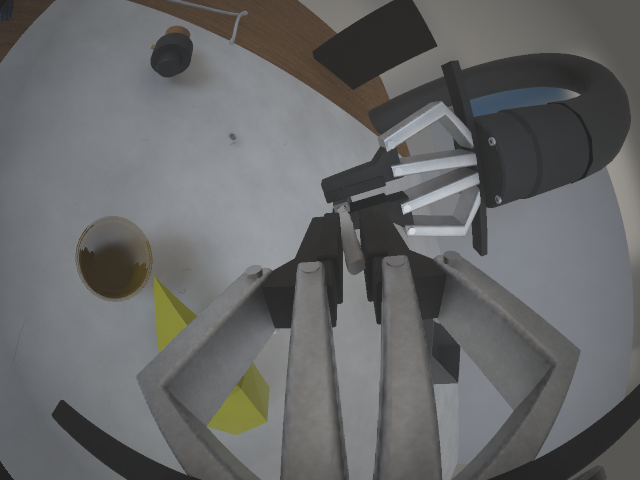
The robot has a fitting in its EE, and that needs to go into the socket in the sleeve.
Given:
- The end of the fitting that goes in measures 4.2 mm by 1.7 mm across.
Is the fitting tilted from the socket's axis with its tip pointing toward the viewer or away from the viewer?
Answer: away
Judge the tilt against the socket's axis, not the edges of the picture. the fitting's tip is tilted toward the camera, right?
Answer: no
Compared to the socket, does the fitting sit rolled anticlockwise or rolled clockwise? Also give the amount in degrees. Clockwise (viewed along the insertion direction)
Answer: Hard to tell from this view: probably between 7° clockwise and 26° anticlockwise. A closer look or another angle would help.
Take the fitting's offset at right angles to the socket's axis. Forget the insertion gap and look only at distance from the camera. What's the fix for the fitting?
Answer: Move it away from the camera.
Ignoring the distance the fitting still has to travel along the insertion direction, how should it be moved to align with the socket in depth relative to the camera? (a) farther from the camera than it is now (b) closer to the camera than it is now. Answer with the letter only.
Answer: a
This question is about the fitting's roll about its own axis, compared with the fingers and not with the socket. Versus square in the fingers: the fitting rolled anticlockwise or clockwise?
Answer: anticlockwise
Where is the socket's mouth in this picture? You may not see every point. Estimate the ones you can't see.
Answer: [341, 208]
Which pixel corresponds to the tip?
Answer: [341, 208]
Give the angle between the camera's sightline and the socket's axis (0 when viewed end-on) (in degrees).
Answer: 20°
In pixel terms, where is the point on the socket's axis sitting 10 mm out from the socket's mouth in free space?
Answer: [341, 215]
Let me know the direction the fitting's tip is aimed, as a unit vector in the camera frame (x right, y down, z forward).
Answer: [-0.03, -0.40, 0.92]
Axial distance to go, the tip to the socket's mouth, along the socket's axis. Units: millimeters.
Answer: 3 mm
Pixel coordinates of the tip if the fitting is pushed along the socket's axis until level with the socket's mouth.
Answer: [341, 206]
